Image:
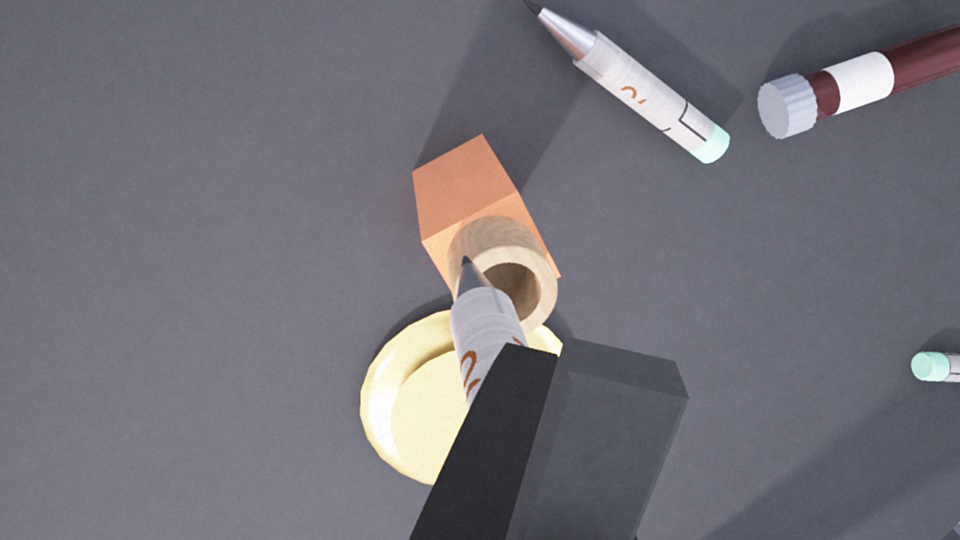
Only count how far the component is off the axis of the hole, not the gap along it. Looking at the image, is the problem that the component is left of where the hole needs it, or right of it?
It's left of it.
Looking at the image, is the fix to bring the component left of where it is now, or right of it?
The fix is to bring it right.
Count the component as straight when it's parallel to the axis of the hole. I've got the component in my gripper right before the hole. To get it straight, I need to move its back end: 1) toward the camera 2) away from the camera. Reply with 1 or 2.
1
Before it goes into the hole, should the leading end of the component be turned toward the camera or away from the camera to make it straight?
away
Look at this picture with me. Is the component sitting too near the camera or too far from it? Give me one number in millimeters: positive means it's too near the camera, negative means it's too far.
+15.3 mm
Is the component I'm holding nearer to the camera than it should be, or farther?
It's nearer than it should be.
